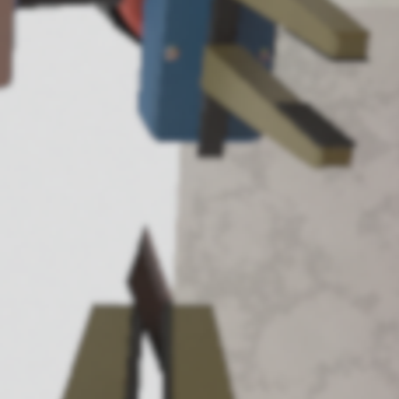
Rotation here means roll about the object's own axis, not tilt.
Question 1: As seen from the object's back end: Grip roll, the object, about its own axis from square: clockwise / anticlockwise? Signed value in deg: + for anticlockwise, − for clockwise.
+18
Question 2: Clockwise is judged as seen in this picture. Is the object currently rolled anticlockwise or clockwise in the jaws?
Anticlockwise
